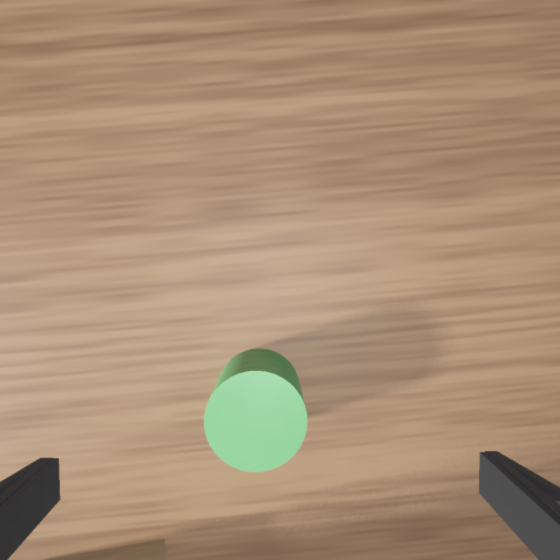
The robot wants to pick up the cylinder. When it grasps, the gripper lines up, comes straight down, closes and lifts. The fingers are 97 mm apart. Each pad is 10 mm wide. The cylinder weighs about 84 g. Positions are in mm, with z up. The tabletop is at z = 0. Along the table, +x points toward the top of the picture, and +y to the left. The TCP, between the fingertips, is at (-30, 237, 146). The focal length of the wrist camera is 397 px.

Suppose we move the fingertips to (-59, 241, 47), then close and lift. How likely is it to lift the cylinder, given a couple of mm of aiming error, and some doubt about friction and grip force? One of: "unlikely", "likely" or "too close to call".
too close to call

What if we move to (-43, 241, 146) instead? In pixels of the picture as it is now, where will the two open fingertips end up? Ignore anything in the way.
(43, 535) and (459, 527)

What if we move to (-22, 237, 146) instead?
(58, 444) and (478, 438)

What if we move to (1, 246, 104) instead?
(97, 317) and (389, 315)

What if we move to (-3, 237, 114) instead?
(114, 336) and (426, 334)

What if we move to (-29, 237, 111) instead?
(119, 415) and (421, 411)

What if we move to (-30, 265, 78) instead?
(81, 384) and (322, 382)

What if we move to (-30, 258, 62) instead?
(114, 373) and (334, 371)
